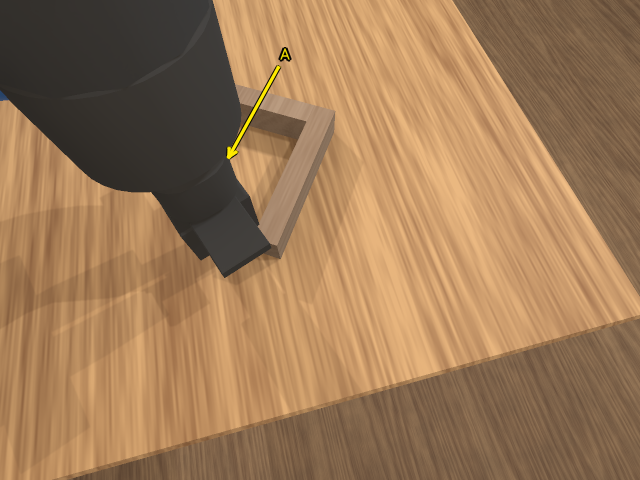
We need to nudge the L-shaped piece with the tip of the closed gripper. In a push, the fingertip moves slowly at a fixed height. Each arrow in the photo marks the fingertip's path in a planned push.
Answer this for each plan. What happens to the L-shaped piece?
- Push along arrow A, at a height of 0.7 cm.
It slides, and turns counterclockwise by about 40° (seen from above).
